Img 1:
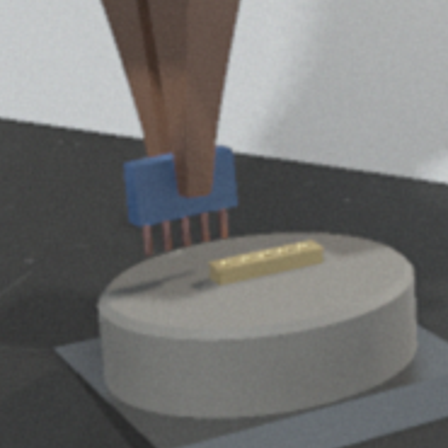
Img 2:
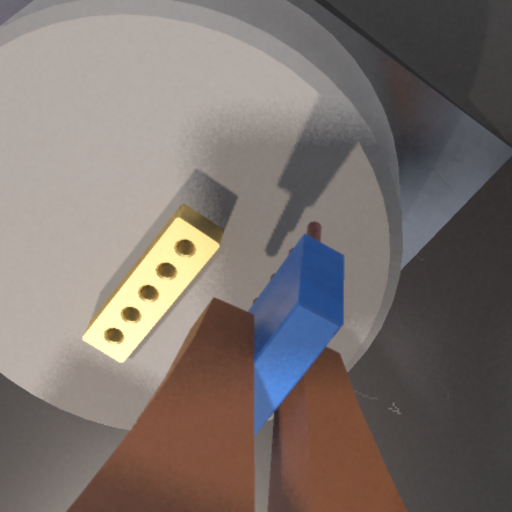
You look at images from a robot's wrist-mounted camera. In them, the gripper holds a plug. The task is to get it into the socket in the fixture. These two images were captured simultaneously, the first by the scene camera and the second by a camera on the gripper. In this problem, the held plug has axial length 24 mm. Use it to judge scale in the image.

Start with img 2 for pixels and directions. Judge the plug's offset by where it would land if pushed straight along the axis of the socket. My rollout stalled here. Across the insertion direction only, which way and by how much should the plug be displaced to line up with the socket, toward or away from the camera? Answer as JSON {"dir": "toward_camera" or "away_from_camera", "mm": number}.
{"dir": "away_from_camera", "mm": 10.4}
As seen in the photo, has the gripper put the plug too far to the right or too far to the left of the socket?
It has put it too far to the right.
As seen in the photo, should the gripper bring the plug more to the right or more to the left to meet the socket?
It should bring it more to the left.
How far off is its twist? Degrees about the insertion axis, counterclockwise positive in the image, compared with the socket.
+5
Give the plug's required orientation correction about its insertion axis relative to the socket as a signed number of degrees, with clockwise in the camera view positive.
5°
